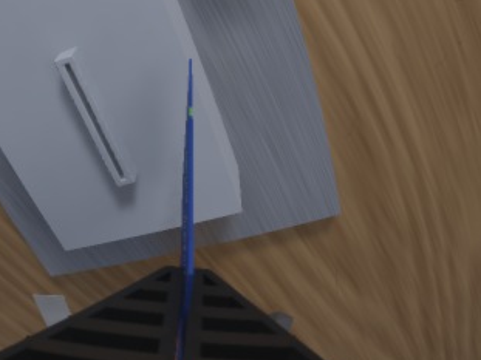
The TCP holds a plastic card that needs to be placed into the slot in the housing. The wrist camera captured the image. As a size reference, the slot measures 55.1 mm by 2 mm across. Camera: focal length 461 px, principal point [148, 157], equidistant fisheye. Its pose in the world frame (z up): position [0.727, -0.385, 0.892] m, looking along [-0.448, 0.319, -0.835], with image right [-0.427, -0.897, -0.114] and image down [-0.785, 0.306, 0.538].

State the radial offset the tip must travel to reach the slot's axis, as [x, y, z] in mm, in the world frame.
[8.5, 36.1, 0.0]
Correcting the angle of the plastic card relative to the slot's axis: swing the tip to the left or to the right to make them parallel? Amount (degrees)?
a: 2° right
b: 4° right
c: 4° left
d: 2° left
b
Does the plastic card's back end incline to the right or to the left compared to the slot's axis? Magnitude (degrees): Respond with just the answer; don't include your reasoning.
4° right
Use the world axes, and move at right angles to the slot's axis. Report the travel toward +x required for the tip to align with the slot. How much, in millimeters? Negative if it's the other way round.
8.5
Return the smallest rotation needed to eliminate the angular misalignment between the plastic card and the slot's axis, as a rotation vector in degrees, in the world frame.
[1, 7, 0]
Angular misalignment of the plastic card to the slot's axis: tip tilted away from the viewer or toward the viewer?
Toward
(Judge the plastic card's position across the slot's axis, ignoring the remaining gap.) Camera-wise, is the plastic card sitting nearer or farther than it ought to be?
nearer
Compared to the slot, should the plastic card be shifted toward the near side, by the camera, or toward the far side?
Toward the far side, 16.3 mm.
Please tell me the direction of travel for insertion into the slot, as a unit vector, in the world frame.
[0.00, 0.00, -1.00]
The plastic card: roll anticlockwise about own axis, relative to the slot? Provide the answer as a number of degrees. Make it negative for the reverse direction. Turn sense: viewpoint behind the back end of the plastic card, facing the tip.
-22
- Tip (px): [186, 124]
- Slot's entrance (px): [95, 125]
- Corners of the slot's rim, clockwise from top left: [64, 66], [68, 65], [124, 178], [120, 179]
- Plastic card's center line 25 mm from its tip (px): [186, 169]
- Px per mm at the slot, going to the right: 2.5
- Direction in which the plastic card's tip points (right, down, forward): [0.07, -0.63, 0.77]
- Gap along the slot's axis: 9.5 mm
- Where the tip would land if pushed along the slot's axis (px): [187, 112]
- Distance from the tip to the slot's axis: 37.1 mm
